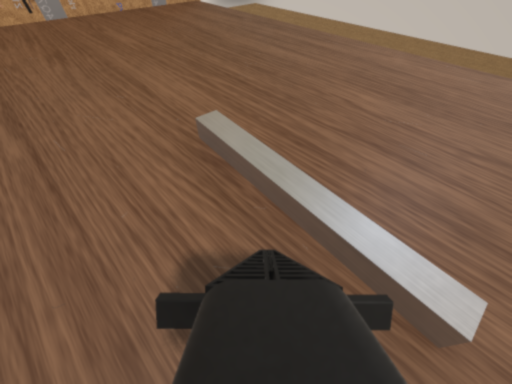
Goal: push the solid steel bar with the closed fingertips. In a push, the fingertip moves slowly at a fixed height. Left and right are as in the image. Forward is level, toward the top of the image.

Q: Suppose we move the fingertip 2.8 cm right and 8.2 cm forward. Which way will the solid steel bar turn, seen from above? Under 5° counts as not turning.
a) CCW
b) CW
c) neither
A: c

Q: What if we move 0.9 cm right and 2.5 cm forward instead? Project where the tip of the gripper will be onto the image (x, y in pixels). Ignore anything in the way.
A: (278, 227)

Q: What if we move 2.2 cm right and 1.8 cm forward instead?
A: (298, 236)

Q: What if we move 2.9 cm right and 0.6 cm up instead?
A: (312, 256)
